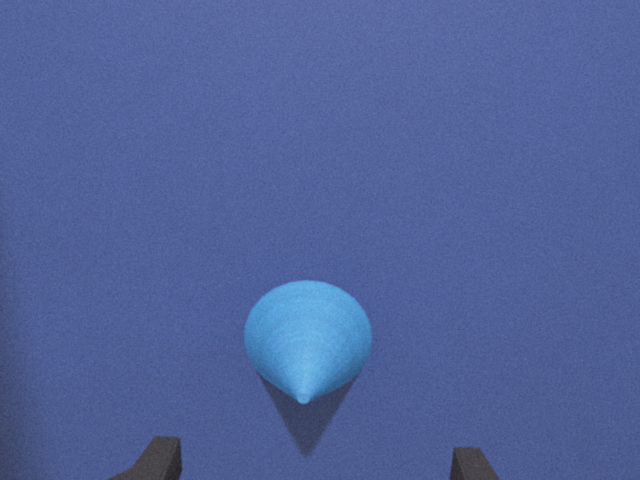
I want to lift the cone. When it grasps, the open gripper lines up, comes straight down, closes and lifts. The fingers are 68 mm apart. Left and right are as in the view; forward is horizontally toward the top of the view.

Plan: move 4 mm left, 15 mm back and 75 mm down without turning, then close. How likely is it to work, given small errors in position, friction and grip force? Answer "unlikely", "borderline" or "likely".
borderline
